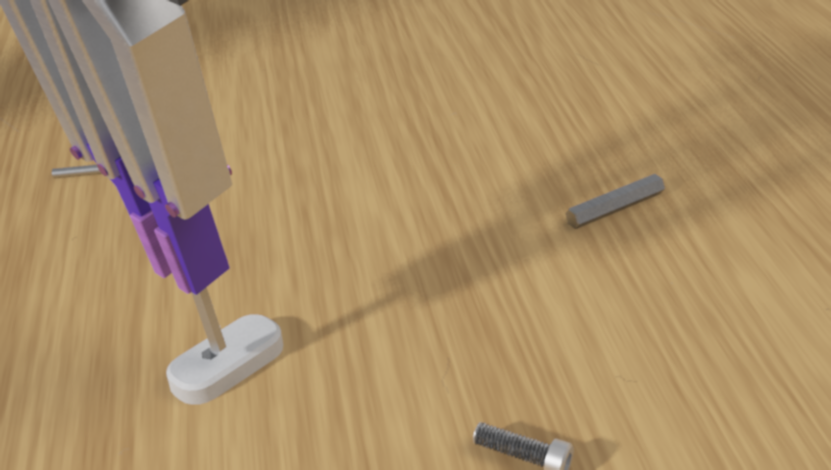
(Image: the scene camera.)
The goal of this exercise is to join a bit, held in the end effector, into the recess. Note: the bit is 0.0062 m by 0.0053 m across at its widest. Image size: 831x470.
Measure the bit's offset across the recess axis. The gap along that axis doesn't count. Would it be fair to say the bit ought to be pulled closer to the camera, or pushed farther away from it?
pushed

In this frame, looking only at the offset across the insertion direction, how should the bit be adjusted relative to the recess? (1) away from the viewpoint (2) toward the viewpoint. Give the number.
1

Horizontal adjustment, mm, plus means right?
-3.5 mm

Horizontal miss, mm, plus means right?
3.5 mm

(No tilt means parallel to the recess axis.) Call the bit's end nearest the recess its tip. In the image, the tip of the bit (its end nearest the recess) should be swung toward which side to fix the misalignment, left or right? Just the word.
left

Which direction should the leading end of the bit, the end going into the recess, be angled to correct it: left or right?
left
